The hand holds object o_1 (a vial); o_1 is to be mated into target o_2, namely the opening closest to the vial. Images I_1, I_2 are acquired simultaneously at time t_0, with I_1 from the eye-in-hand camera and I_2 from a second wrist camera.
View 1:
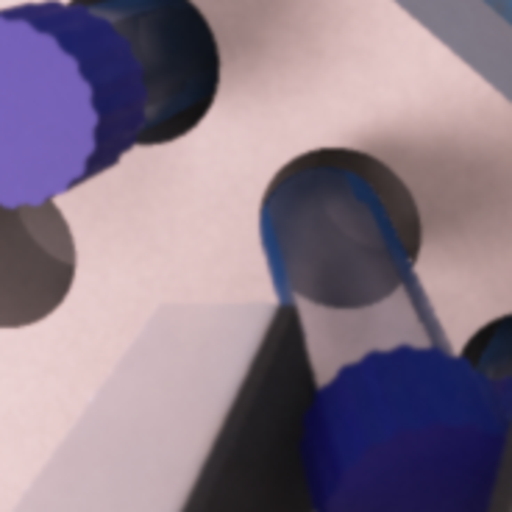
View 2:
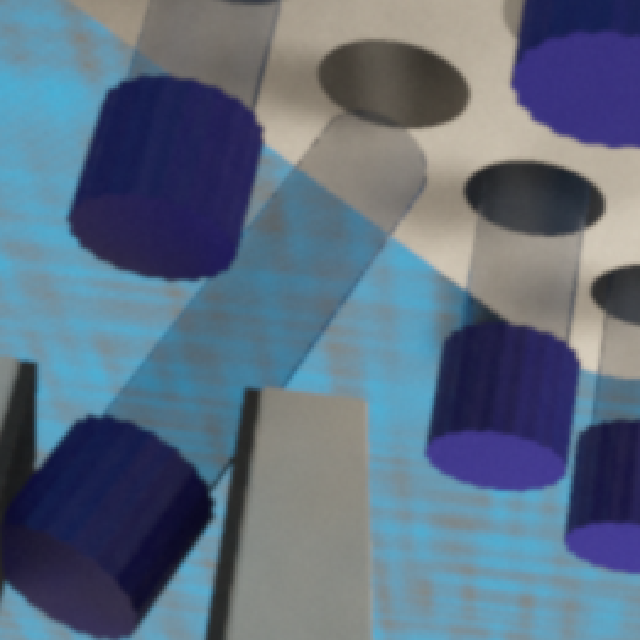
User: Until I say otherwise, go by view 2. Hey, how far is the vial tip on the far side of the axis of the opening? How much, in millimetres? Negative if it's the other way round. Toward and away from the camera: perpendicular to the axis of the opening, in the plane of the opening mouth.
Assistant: 1.7
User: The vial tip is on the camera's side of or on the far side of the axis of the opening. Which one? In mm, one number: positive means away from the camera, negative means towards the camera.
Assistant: 1.7
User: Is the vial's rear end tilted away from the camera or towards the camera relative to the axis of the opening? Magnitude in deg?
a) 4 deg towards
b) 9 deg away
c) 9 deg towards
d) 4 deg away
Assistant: c
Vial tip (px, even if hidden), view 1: [322, 224]
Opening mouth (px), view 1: [339, 229]
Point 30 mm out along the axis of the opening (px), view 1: [243, 326]
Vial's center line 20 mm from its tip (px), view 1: [359, 322]
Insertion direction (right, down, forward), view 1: [0.05, -0.34, 0.94]
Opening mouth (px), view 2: [393, 85]
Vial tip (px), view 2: [380, 150]
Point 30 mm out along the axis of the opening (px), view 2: [332, 389]
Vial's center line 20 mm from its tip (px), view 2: [265, 306]
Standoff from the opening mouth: 5.9 mm
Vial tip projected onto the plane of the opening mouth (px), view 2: [391, 96]
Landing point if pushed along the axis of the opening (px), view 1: [338, 209]
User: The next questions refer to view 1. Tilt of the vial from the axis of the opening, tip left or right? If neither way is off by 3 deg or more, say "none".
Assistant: Left
